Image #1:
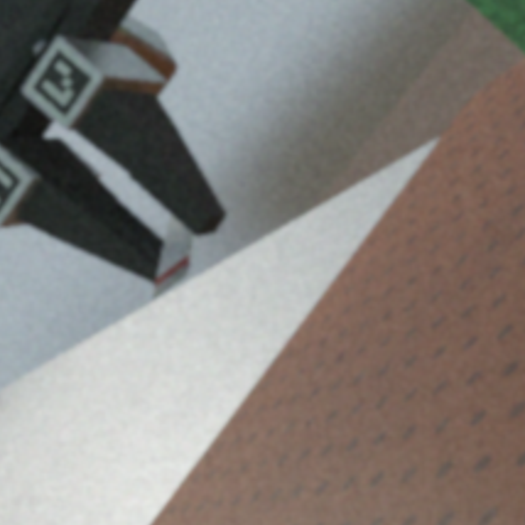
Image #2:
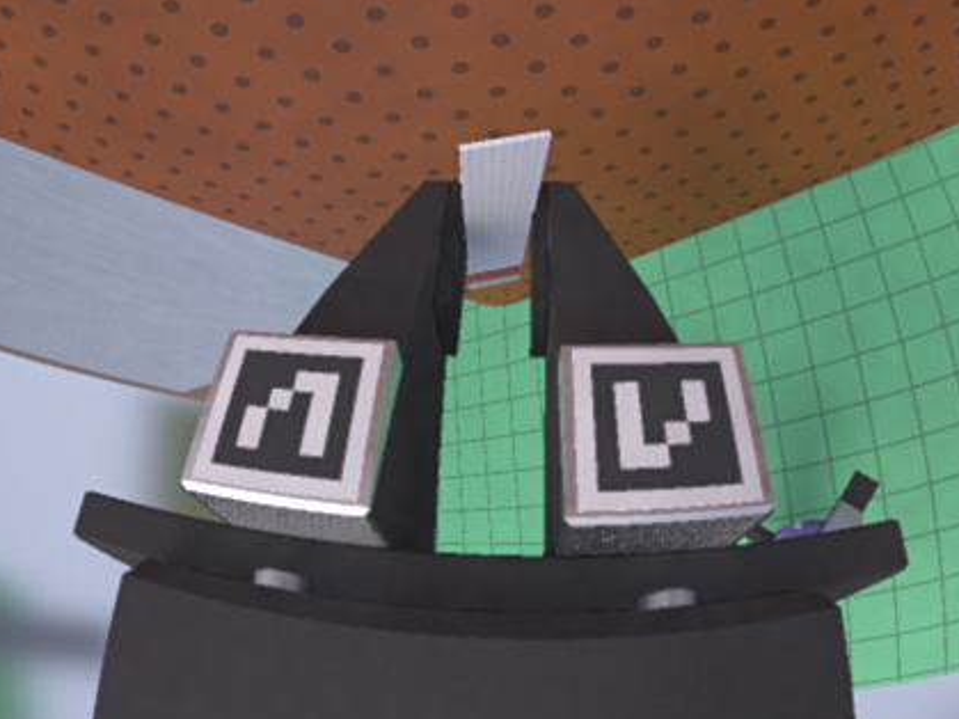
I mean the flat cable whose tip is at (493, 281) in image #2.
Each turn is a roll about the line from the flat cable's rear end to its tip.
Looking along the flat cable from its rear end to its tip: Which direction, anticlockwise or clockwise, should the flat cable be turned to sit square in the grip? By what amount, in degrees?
clockwise, 13.6°
